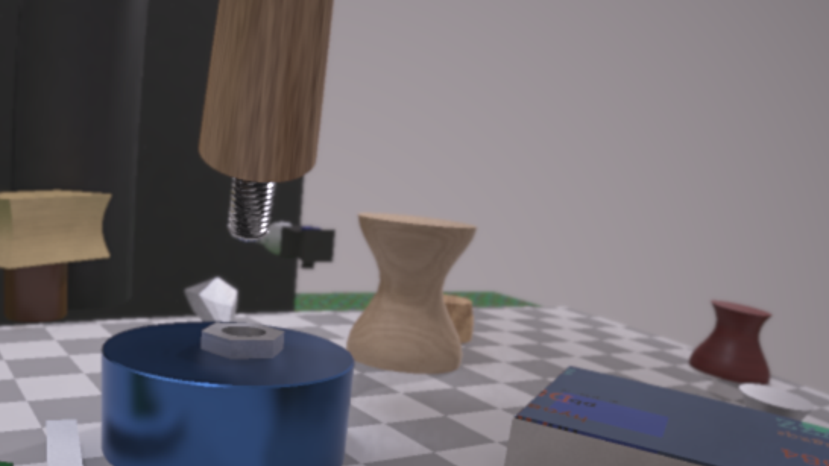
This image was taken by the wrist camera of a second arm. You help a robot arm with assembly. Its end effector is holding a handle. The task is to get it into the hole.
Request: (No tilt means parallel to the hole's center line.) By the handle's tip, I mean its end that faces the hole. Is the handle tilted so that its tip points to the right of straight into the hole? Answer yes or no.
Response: no
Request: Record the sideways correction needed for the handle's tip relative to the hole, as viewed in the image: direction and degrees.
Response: Right, 3°
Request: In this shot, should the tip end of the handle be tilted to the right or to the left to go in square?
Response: It should be tilted to the right.
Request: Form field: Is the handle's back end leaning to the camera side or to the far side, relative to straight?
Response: The back end leans 30° to the camera side.
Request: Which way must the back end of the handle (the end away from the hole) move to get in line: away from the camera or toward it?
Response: Away from the camera
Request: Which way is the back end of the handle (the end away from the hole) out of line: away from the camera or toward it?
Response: Toward it
